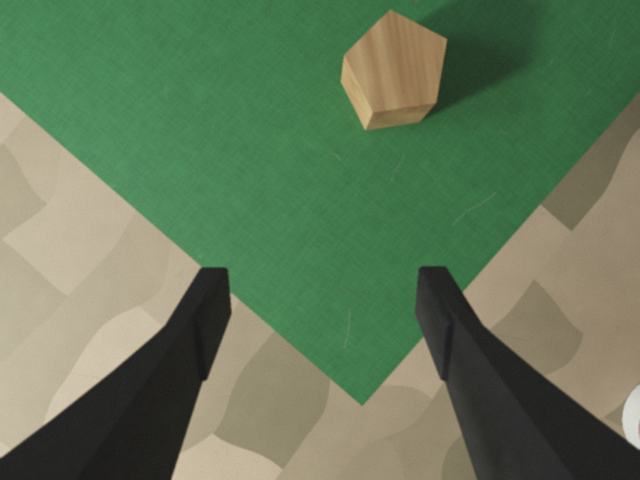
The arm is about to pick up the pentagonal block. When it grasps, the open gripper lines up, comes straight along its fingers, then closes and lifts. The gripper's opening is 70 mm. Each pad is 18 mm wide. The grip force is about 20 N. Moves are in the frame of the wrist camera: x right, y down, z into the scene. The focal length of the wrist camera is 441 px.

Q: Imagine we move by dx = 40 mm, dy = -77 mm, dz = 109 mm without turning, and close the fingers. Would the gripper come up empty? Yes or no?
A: Yes

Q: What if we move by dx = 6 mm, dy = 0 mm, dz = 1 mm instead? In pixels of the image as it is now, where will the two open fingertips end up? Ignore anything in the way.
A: (247, 291) and (432, 290)

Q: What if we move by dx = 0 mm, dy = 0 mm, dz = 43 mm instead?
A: (248, 281) and (396, 280)
